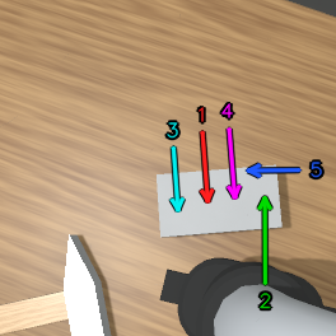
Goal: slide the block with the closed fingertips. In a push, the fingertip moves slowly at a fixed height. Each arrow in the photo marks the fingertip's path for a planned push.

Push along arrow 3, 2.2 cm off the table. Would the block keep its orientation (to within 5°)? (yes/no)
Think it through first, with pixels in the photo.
The push goes from [173, 147] to [177, 209].
In the photo, it goes mostly down.
The center of mass is at [219, 202].
The push's line passes left of the center of mass.
Pushing down, left of the center of mass, turns it counterclockwise.
Answer: no
